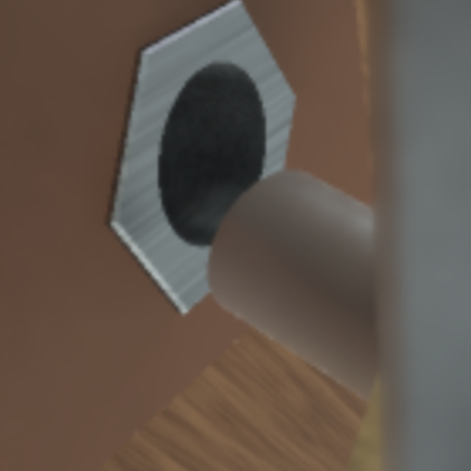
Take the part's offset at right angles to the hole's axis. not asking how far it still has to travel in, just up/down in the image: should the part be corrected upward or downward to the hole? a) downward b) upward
b
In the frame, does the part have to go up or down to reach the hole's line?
It has to go up in the frame.
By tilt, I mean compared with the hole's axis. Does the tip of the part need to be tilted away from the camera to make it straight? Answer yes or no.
no
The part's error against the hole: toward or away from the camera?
Toward
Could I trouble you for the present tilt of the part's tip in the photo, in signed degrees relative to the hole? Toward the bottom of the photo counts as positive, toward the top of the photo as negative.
-17°
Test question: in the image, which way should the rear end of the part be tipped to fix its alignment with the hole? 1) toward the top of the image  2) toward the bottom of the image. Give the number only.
1
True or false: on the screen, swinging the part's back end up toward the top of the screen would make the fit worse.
False
